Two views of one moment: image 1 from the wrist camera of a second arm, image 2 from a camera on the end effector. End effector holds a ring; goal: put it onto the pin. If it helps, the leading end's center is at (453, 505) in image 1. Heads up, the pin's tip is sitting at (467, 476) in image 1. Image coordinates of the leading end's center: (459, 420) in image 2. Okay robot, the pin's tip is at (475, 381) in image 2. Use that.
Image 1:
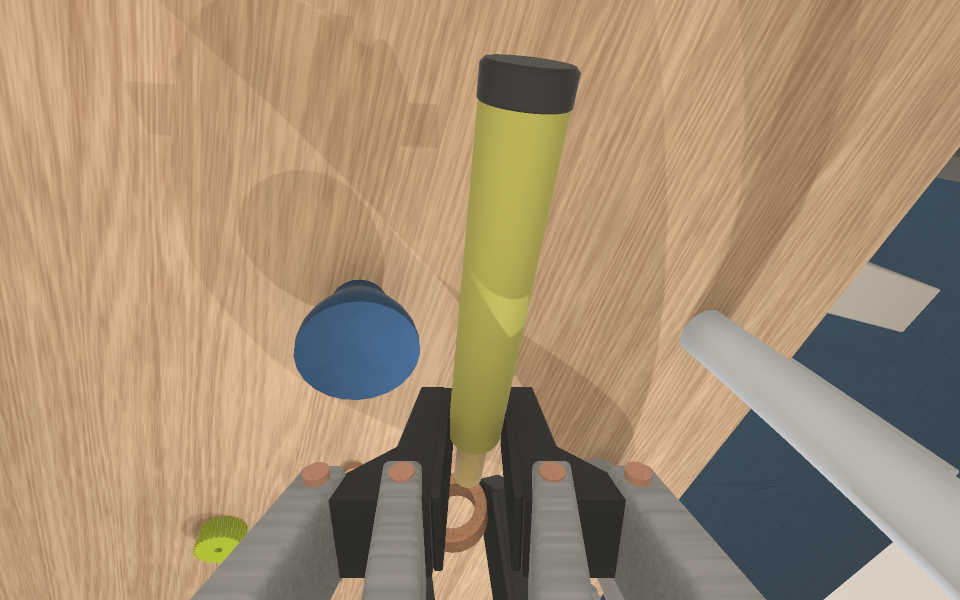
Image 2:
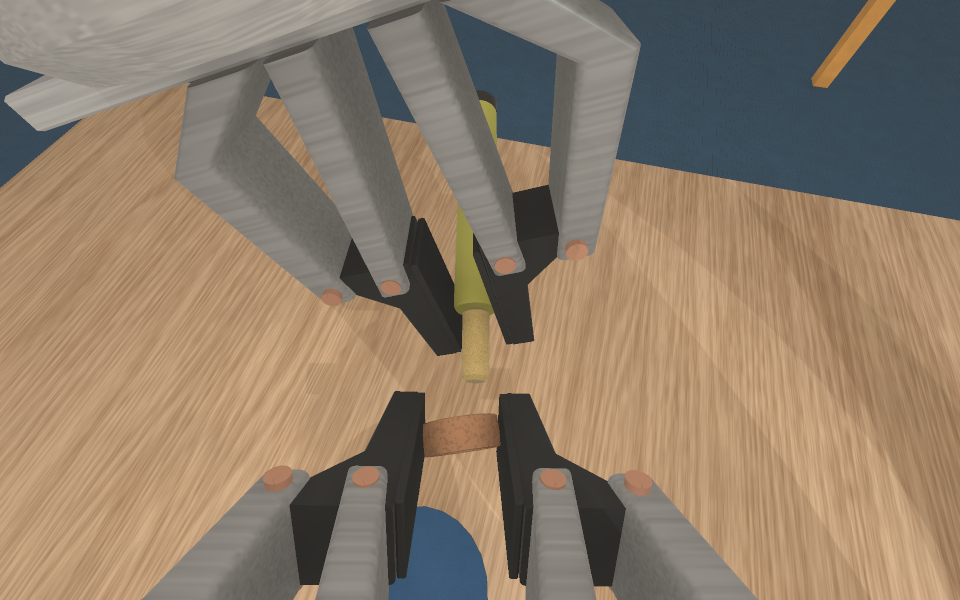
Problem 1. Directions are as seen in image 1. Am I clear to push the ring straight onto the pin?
Not yet. Tilt the ring's rear end 8 degrees left and 3 degrees towards the camera, pivoting on its leading end. Shift the ring 3 mm right and 3 mm away from the camera. Then push it straight on.
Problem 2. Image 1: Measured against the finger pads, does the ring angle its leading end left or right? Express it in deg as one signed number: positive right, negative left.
-9
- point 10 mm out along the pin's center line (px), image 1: (464, 495)
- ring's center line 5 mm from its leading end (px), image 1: (454, 512)
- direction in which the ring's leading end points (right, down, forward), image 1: [-0.06, -0.78, -0.62]
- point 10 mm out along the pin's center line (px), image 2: (474, 420)
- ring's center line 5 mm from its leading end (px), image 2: (462, 440)
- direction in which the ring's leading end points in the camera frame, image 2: [-0.14, -0.91, 0.38]
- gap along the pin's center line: 10 mm
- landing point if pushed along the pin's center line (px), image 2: (460, 379)
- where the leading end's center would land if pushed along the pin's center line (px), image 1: (455, 486)
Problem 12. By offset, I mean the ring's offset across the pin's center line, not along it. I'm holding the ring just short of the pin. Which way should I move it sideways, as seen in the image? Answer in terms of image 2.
Right.
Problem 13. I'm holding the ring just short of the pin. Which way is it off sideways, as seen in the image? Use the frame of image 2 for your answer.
Left.
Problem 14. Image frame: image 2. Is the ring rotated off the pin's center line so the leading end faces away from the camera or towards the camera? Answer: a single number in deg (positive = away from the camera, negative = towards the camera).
0
